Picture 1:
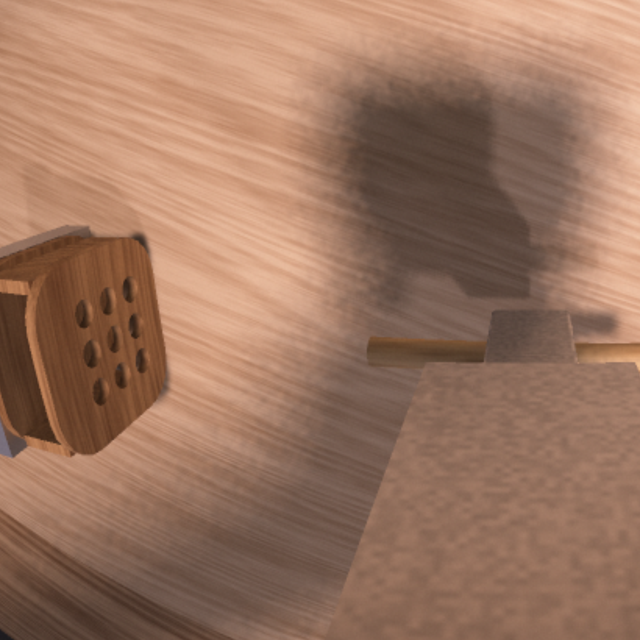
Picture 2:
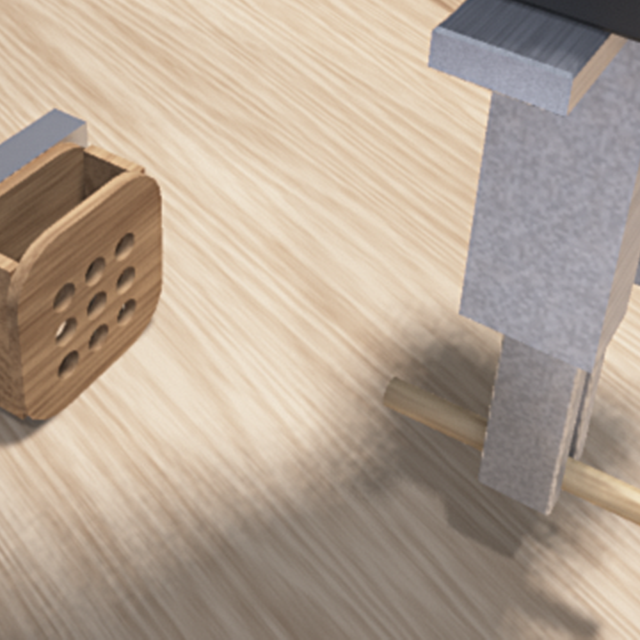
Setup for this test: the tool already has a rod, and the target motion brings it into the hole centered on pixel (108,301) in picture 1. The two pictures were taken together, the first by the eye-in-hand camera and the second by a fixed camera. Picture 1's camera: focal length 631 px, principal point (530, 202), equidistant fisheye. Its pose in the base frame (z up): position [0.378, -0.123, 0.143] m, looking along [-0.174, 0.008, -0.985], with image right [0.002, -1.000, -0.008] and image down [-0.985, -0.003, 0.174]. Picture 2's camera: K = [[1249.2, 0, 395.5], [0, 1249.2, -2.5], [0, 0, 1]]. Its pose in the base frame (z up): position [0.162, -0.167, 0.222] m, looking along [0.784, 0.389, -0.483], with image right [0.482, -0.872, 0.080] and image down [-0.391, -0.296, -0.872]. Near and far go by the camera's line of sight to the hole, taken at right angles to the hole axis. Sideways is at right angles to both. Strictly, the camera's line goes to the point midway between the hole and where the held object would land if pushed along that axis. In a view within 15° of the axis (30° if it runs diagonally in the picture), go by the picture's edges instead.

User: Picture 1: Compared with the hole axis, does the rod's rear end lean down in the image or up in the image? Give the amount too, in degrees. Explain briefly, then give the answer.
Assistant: Leading end at (371, 351)
50 mm back along its center line: (627, 358)
If it were straight, that would be at (627, 354)
The difference has a component of 3.4 px down in the image
At about 5.14 px/mm, that's 3.4 / 5.14 = 0.7 mm
Its rear end leans asin(0.7 / 50) = 1° that way, so its leading end points up in the image
So: Down, 1°
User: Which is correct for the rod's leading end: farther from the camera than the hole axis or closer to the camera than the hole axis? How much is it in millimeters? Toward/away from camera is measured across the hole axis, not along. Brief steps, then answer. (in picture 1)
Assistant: Picture 1: leading end at (371, 351), hole at (108, 301)
Picture 2: leading end at (390, 391), hole at (125, 280)
Let g be the gap along the axis, d the offset away from picture 1's camera, and s the offset downward in picture 1
s ≈ 6.8 mm
In picture 1 it looks 51.0 mm out along the axis: 0.78 g + 0.62 d - 0.02 s = 51.0
In picture 2 it looks -3.1 mm across the axis (down is positive): 0.89 d + 0.46 s = -3.1
Solving: g = 71.1 mm, d = -7.0 mm
So: Closer, 7.0 mm
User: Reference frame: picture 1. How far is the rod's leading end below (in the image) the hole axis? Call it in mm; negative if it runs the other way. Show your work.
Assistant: Leading end at (371, 351), hole at (108, 301)
Gap along the axis ≈ 71.0 mm
Pushed straight in, it lands at (89, 327)
Its miss has a component of 28.6 px down in the image
Scale that way ≈ 4.19 px/mm
Offset = 28.6 / 4.19 = 6.8 mm
So: 6.8
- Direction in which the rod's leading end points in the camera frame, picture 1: [-1.00, -0.01, 0.03]
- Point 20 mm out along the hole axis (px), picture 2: (196, 314)
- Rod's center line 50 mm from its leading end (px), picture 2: (624, 500)
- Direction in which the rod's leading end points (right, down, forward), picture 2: [-0.87, -0.28, 0.40]
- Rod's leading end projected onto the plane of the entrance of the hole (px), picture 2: (114, 258)
